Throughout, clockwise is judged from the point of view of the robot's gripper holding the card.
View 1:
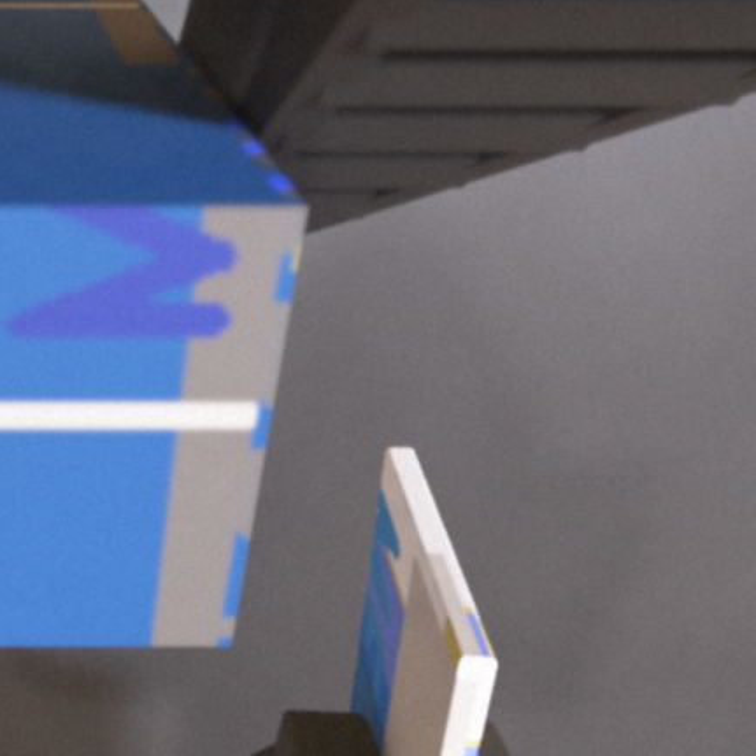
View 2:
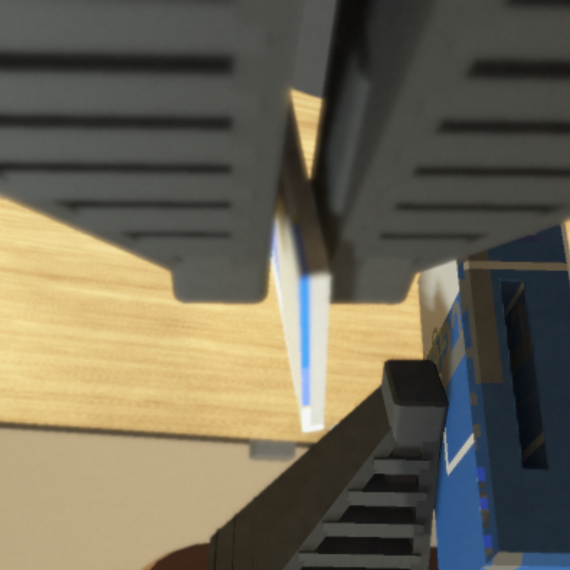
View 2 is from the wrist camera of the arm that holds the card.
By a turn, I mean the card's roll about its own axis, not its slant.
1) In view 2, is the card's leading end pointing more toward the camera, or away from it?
Away

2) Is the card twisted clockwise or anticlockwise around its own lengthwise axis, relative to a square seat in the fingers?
Anticlockwise
